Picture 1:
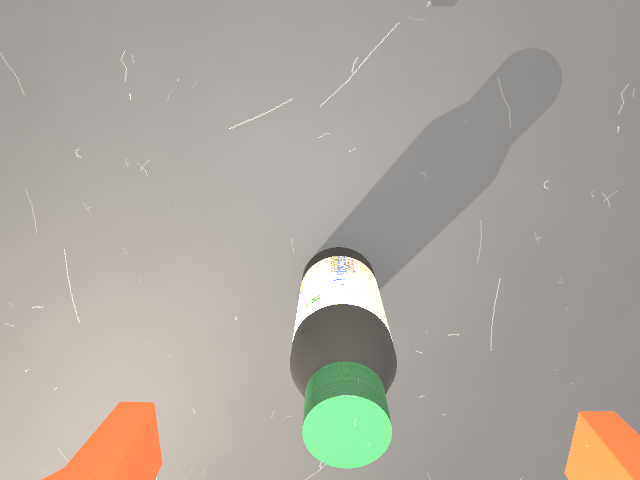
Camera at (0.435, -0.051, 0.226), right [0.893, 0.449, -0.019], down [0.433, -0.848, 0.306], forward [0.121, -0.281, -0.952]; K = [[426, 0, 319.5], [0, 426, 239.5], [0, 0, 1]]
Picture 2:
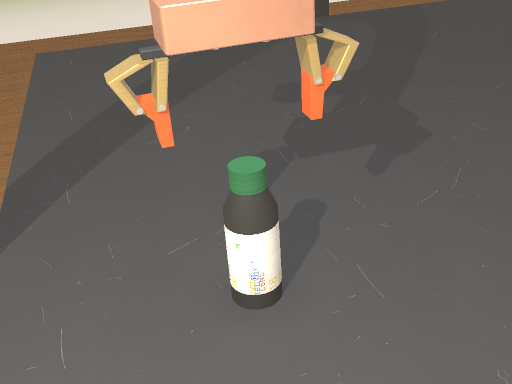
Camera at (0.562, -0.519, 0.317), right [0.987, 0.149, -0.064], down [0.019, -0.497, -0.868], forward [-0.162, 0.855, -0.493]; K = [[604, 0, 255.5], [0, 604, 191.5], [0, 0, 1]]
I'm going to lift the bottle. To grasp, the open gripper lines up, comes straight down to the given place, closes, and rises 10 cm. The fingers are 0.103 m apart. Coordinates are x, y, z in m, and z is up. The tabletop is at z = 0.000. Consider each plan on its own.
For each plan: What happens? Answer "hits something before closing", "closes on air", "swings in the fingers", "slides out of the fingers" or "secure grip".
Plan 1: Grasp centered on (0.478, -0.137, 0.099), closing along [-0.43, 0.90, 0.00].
secure grip
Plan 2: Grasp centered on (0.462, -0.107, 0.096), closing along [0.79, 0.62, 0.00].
closes on air
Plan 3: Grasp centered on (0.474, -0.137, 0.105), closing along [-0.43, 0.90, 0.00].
secure grip
